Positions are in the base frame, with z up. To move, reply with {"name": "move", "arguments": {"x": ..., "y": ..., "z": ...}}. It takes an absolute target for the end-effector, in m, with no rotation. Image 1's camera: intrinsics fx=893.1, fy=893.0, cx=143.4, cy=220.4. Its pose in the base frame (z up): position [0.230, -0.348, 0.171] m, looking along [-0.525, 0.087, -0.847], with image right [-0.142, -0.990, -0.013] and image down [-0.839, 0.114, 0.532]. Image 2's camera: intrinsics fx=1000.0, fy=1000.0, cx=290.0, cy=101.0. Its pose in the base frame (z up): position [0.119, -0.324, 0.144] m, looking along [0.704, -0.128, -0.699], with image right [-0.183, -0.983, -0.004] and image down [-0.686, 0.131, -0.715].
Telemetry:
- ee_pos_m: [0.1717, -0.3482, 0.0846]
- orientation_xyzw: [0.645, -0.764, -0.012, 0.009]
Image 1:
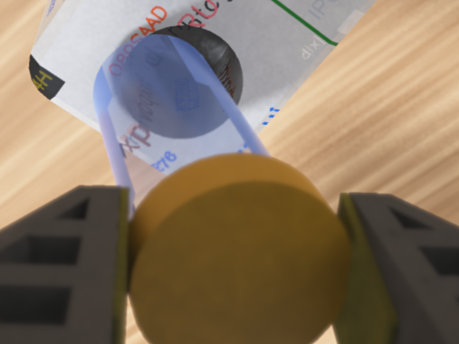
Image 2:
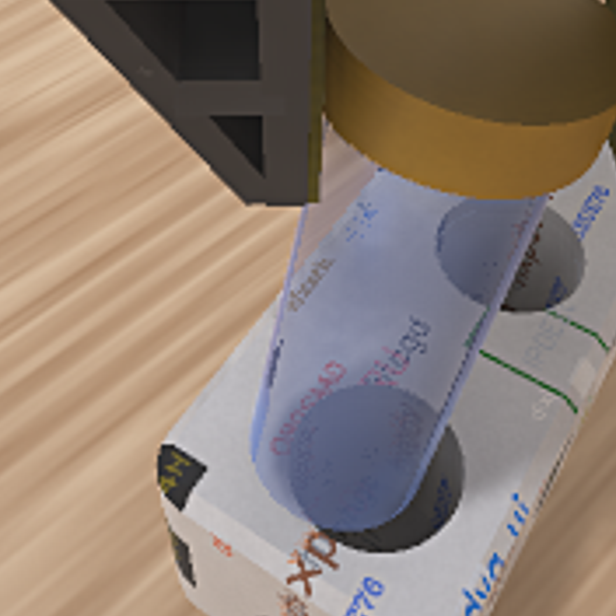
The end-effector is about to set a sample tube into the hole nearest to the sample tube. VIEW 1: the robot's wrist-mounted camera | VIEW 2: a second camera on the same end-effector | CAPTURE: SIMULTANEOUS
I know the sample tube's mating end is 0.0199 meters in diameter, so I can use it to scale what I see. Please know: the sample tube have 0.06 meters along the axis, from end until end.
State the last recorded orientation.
[0.645, -0.764, -0.012, 0.009]
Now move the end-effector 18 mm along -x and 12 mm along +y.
{"name": "move", "arguments": {"x": 0.1537, "y": -0.3362, "z": 0.0846}}
